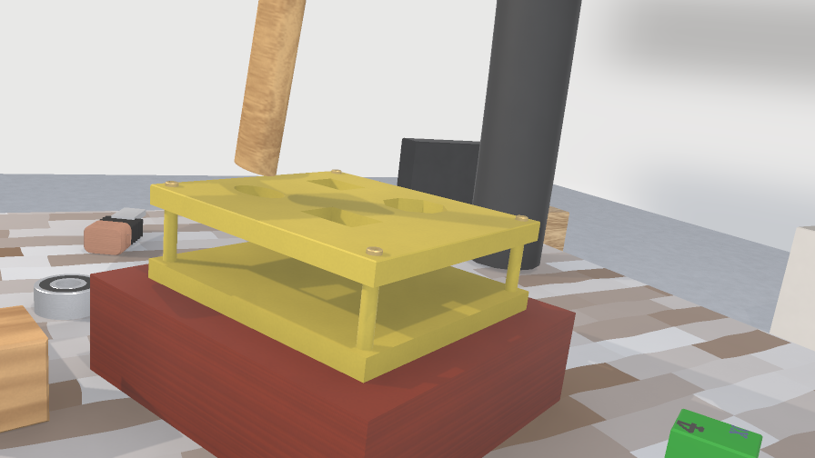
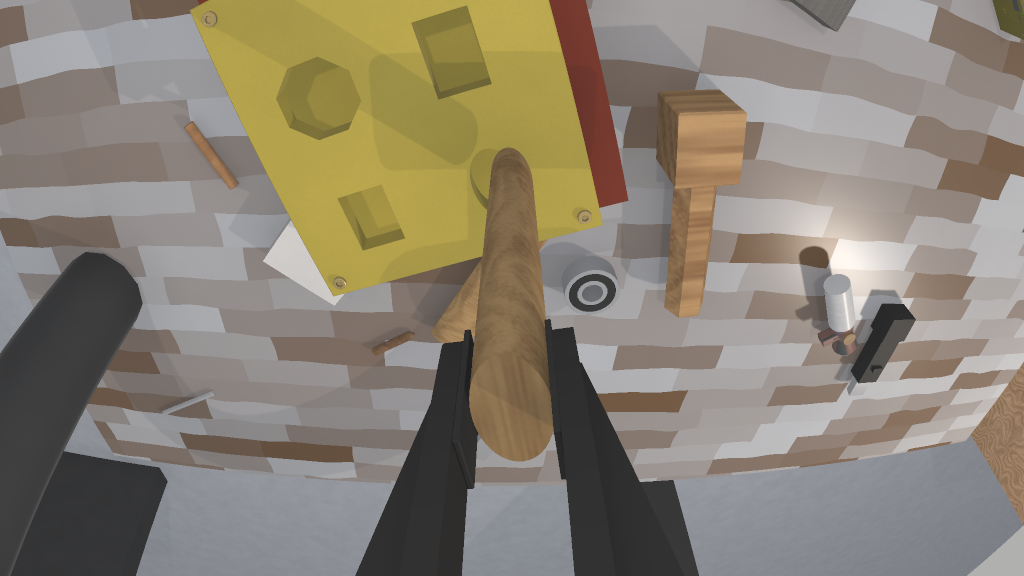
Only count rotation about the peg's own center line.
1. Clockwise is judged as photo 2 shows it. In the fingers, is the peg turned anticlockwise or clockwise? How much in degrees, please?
0°
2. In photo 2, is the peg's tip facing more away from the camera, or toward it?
away
